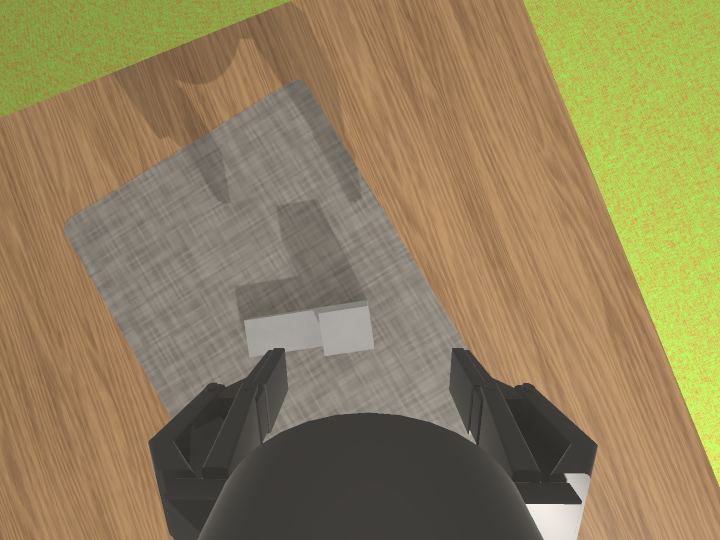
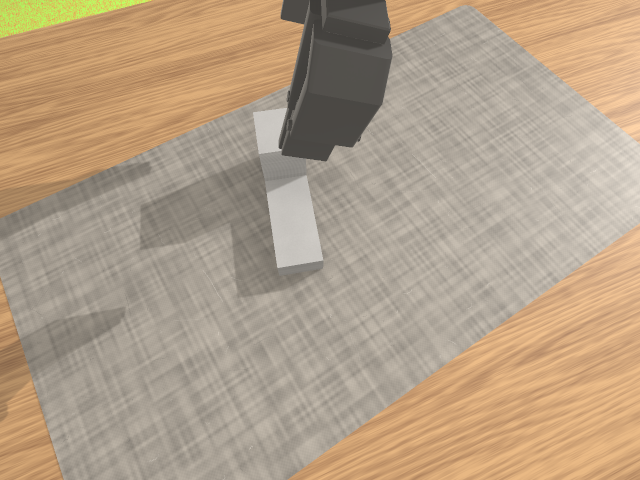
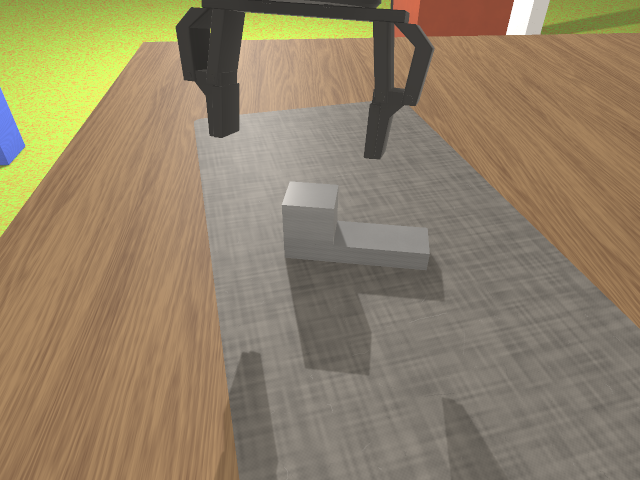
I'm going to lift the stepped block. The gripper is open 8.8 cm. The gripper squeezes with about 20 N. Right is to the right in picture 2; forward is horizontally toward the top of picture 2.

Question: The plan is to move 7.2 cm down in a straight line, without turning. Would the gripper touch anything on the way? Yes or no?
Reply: Yes
